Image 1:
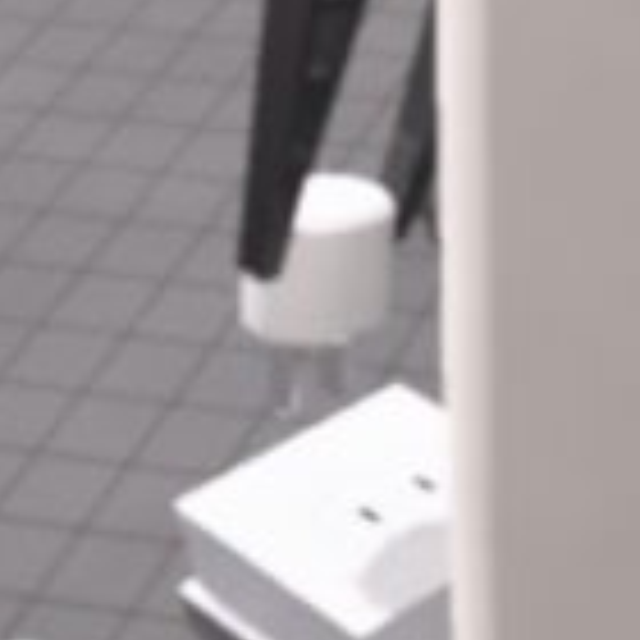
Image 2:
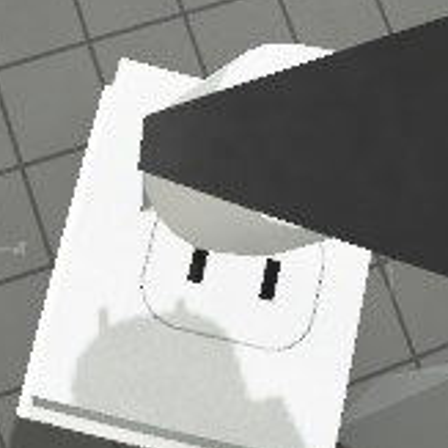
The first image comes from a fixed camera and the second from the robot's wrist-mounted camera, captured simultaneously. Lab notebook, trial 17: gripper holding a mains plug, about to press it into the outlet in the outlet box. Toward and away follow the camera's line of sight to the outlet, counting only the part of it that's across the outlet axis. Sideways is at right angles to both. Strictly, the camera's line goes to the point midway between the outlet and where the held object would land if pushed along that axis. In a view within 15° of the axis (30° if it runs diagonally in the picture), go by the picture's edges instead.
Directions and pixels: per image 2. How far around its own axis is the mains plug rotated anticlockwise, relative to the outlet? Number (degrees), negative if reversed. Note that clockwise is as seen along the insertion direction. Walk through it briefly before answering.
Across its tip, its midline runs from [185, 217] to [186, 175]
Matched to the outlet, that would run from [180, 216] to [190, 176]
So it's rolled about 13° anticlockwise
Answer: +13

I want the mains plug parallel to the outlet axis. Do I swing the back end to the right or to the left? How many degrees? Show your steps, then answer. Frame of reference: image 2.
Tip at [185, 196]
10 mm back along its center line: [214, 183]
If it were straight, that would be at [194, 176]
The difference has a component of 20.3 px to the right
At about 7.23 px/mm, that's 20.3 / 7.23 = 2.8 mm
Its back end leans asin(2.8 / 10) = 16° that way, so its tip points to the left
Answer: Left, 16 degrees

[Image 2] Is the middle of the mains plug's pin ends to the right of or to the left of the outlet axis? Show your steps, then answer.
Tip at [185, 196], outlet at [234, 271]
Gap along the axis ≈ 27.7 mm
Pushed straight in, it lands at [164, 242]
Its miss has a component of 74.5 px to the left
Scale that way ≈ 5.84 px/mm
Offset = 74.5 / 5.84 = 12.8 mm
Answer: Left
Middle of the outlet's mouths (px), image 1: [396, 499]
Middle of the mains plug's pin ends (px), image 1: [306, 402]
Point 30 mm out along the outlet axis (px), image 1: [368, 364]
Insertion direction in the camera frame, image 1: [0.10, 0.89, 0.44]
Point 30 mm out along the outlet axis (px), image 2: [269, 226]
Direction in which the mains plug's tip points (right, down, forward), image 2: [-0.47, 0.25, 0.85]
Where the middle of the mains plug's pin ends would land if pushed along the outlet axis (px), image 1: [334, 527]

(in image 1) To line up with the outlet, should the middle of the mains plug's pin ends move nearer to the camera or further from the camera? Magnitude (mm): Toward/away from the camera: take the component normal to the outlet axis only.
Further, 4.3 mm

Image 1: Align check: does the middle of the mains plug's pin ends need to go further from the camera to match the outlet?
Yes

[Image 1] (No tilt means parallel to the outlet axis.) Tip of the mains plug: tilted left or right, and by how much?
Left by 15°

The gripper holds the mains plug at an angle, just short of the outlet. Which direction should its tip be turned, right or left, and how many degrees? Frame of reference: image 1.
Right, 15 degrees
